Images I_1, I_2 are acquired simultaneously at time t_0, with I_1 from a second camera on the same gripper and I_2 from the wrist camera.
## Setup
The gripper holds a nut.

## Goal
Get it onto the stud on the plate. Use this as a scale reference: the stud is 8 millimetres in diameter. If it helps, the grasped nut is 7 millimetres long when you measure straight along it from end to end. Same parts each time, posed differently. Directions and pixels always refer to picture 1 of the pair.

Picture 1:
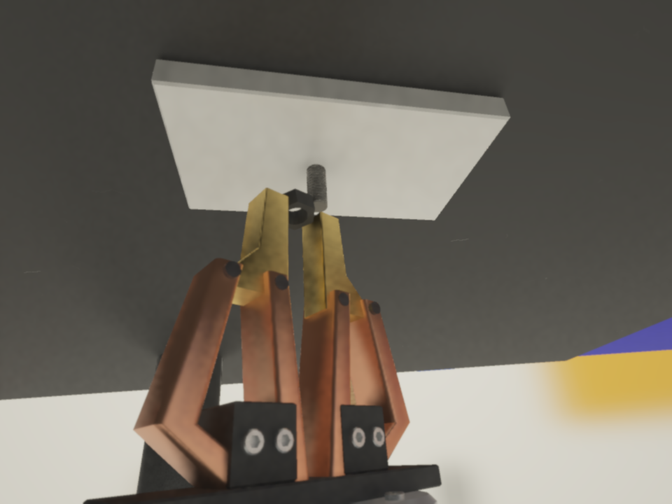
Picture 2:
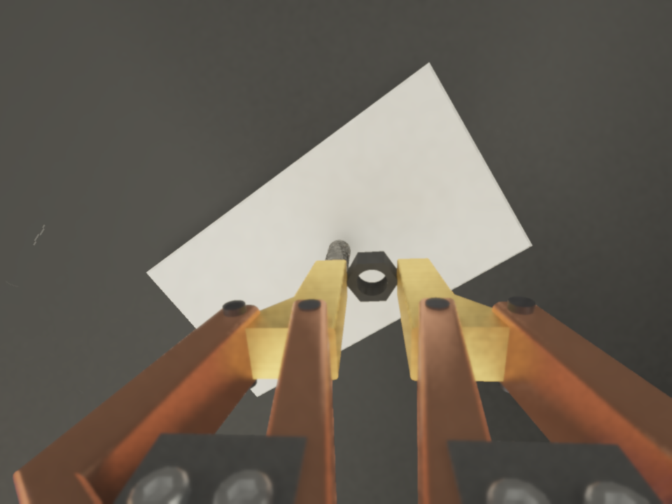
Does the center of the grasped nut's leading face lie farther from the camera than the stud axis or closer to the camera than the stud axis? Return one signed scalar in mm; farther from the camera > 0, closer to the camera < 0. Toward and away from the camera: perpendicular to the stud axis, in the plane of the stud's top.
-6.5
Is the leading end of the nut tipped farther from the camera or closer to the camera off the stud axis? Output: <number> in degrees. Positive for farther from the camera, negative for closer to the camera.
+8
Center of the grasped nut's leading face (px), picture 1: [293, 202]
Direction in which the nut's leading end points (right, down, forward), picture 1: [-0.19, -0.81, 0.56]

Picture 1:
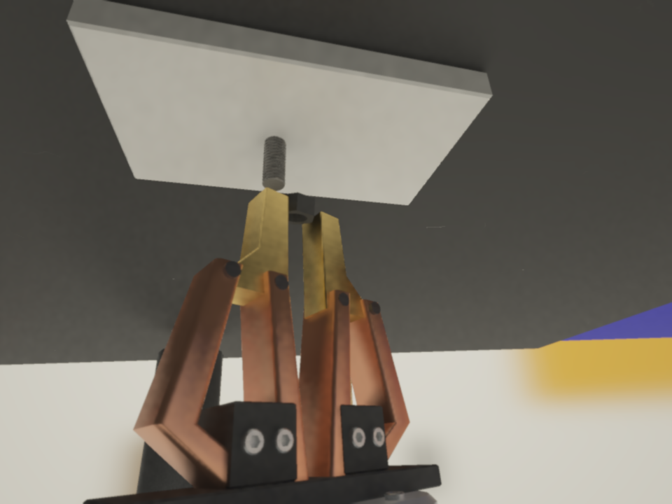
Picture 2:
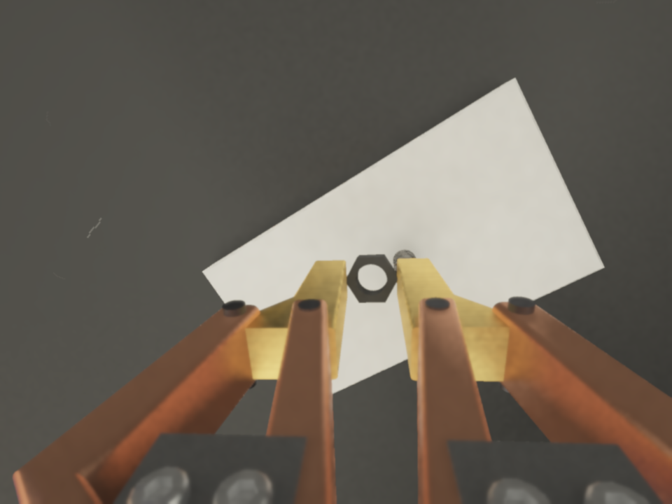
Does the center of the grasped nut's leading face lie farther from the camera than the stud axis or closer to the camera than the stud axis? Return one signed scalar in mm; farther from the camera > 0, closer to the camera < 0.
+6.8
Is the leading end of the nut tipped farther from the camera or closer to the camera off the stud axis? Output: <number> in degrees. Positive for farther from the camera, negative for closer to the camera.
-9
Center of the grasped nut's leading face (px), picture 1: [296, 200]
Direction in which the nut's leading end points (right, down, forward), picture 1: [0.03, -0.97, 0.25]
